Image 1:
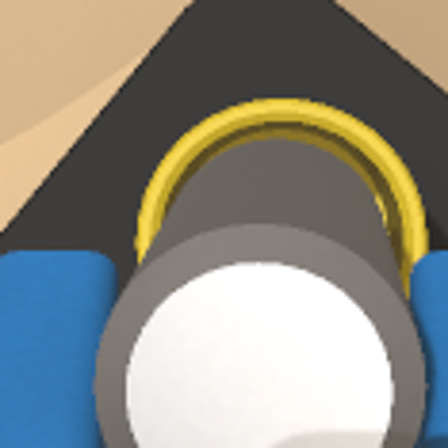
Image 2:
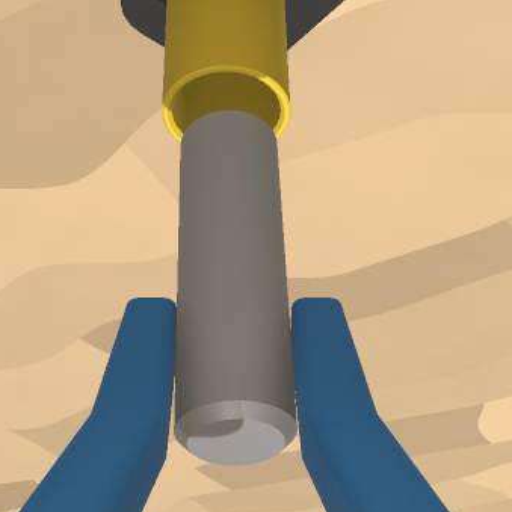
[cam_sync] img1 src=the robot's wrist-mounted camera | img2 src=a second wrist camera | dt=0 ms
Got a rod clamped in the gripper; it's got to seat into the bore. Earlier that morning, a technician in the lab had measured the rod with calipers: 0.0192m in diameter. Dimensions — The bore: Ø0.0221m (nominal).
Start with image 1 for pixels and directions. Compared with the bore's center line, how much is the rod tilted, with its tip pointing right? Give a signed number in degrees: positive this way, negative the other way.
1

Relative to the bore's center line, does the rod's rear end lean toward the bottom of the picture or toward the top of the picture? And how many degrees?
6° down

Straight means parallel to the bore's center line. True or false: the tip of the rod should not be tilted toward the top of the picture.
True

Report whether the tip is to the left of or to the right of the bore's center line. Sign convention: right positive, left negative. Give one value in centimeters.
0.0

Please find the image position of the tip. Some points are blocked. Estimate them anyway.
(276, 246)

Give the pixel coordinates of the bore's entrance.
(281, 243)

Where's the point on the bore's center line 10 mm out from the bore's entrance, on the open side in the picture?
(281, 246)

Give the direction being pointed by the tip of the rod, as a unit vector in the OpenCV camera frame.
[0.02, -0.14, 0.99]

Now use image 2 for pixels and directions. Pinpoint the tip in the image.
(228, 140)

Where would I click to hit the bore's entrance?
(226, 115)

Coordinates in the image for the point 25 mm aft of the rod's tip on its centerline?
(231, 236)

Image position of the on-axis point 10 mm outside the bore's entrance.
(226, 152)

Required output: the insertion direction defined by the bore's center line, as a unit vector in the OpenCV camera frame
[-0.01, -0.86, 0.51]

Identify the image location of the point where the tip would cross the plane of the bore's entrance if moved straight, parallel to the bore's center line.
(228, 114)

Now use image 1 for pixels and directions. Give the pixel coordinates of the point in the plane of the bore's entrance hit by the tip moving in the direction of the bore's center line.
(276, 244)

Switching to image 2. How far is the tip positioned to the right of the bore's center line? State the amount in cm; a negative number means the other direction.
0.0
